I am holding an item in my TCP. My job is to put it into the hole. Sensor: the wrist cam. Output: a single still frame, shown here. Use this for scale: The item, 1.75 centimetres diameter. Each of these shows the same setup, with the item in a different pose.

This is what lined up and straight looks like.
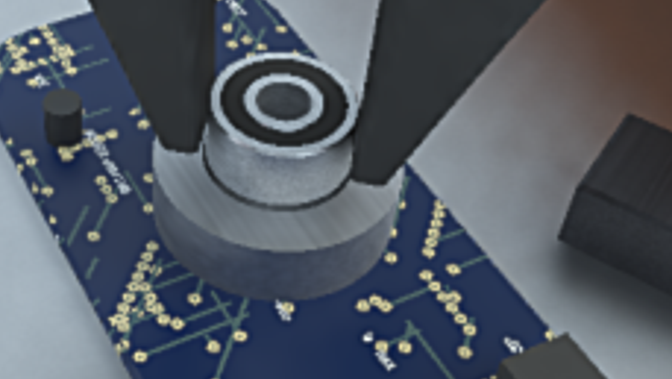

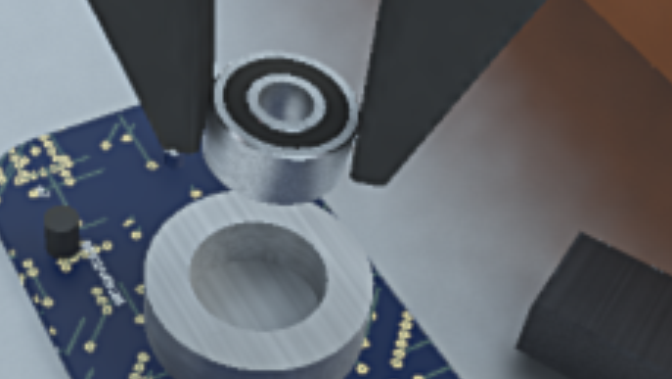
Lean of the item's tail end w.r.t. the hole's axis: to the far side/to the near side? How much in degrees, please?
near side, 1 degree
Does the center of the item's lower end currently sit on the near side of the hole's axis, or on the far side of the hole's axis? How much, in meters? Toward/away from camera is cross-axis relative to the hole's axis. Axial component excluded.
far side, 0.002 m
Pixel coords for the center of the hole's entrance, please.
(258, 274)
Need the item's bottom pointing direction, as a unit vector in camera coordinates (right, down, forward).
[-0.10, 0.68, 0.72]

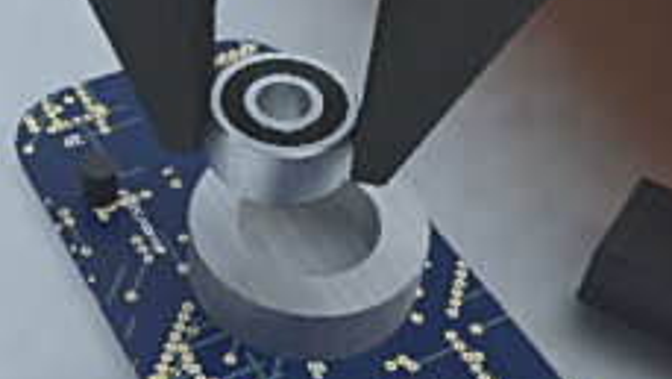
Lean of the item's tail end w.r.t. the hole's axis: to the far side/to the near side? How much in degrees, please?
0 degrees
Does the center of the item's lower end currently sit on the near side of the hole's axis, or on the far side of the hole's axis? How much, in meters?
0.000 m
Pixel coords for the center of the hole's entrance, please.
(308, 219)
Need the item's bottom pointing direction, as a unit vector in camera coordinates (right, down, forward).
[0.00, 0.71, 0.71]
